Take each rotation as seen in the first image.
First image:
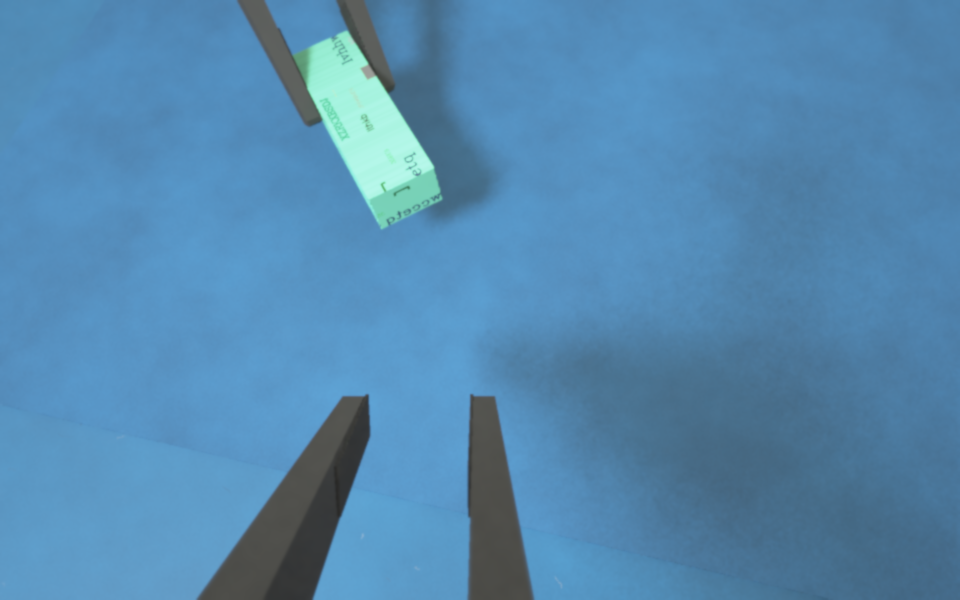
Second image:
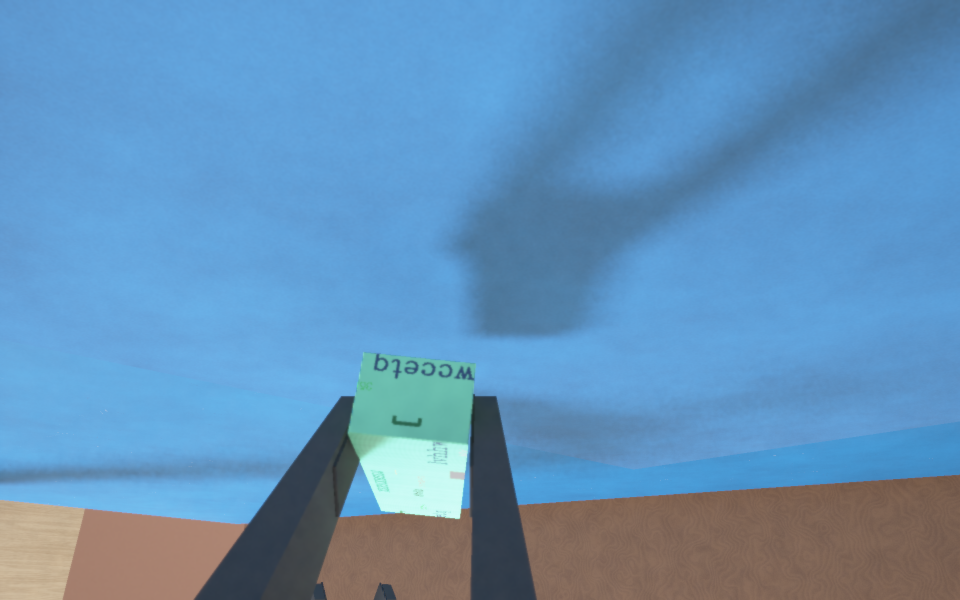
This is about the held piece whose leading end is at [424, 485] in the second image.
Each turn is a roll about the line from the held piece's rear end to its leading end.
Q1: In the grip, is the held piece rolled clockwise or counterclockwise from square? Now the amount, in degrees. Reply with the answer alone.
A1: Counterclockwise, 5 degrees

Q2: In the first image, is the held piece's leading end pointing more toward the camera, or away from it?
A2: Toward

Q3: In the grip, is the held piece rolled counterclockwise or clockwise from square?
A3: Counterclockwise
